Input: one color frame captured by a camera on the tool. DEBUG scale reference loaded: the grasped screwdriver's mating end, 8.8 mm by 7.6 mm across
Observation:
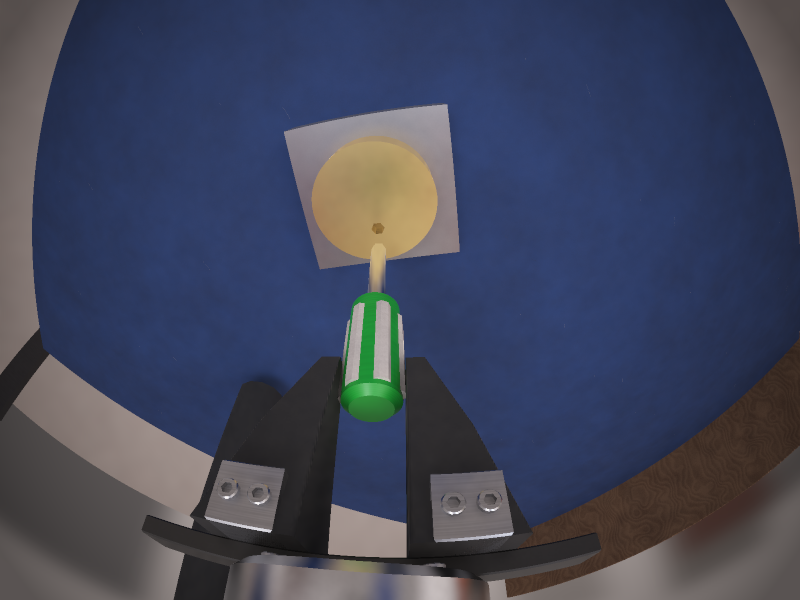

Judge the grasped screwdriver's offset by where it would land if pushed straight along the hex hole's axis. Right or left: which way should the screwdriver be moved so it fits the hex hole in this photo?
left
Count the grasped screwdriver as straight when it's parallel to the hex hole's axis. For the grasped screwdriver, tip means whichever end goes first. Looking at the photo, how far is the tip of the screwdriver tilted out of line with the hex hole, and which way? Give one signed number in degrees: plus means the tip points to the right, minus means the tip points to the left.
-2°
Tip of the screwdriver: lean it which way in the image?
Right
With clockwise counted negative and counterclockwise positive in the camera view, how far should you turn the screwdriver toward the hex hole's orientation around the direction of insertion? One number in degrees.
+8°
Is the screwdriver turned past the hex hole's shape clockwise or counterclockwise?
clockwise
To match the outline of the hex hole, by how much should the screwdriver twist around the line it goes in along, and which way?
Anticlockwise, 8°.
